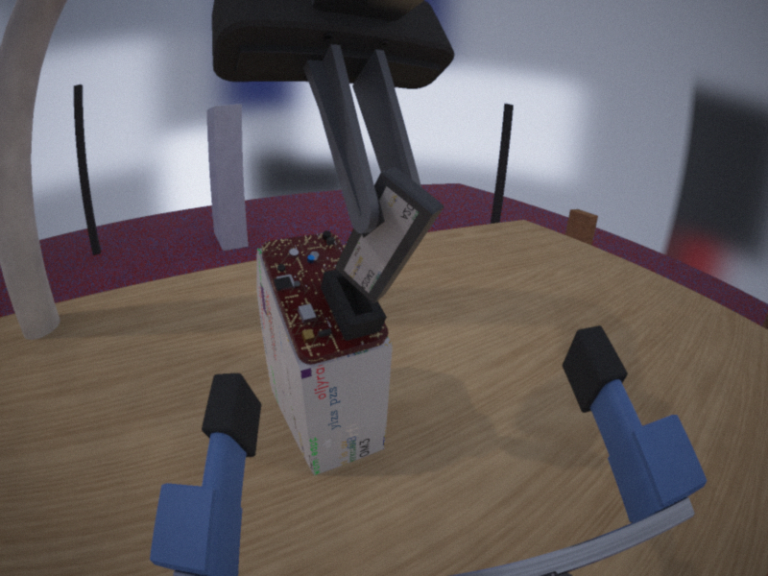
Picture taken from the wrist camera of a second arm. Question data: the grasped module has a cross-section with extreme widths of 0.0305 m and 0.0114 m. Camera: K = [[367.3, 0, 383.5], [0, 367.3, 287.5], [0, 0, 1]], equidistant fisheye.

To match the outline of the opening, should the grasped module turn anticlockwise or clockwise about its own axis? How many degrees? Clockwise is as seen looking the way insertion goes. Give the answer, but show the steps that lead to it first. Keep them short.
Across its tip, its midline runs from [341, 266] to [377, 298]
Matched to the opening, that would run from [350, 263] to [368, 302]
So it's rolled about 27° anticlockwise
Final answer: Clockwise, 27°
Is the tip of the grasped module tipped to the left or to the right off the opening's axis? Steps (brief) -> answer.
Tip at [359, 282]
50 mm back along its center line: [395, 220]
If it were straight, that would be at [381, 214]
The difference has a component of 14.2 px to the right
At about 2.09 px/mm, that's 14.2 / 2.09 = 6.8 mm
Its rear end leans asin(6.8 / 50) = 8° that way, so its tip points to the left
Final answer: Left
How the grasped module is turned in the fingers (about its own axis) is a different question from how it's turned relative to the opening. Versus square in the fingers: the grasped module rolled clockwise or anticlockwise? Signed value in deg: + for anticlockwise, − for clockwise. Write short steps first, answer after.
Across its tip, its midline runs from [341, 266] to [377, 298]
Square in the fingers, that would run from [350, 263] to [369, 302]
So it's rolled about 26° anticlockwise
Final answer: 26
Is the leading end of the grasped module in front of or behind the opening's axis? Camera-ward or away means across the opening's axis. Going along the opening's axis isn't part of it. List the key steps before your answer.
Tip at [359, 282], opening at [354, 293]
Gap along the axis ≈ 18.2 mm
Pushed straight in, it lands at [353, 301]
Its miss has a component of 8.6 px toward the viewer
Scale that way ≈ 1.23 px/mm
Offset = 8.6 / 1.23 = 7.0 mm
Final answer: In front
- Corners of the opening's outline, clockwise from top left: [336, 276], [353, 273], [373, 310], [355, 315]
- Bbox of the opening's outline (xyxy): [336, 273, 373, 315]
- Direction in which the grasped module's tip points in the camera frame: [-0.39, 0.59, 0.71]
